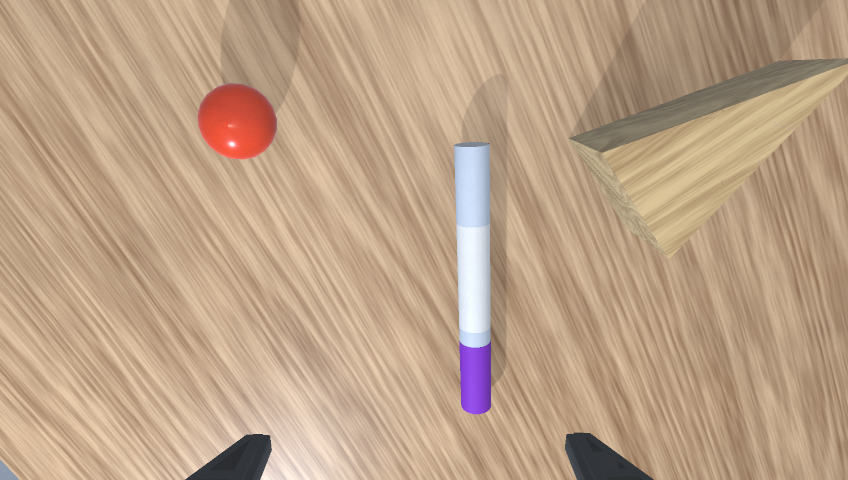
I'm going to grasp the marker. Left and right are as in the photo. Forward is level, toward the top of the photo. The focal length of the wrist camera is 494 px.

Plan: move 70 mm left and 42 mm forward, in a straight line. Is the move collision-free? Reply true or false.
true

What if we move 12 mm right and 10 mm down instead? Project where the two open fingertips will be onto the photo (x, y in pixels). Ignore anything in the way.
[327, 414] and [598, 412]
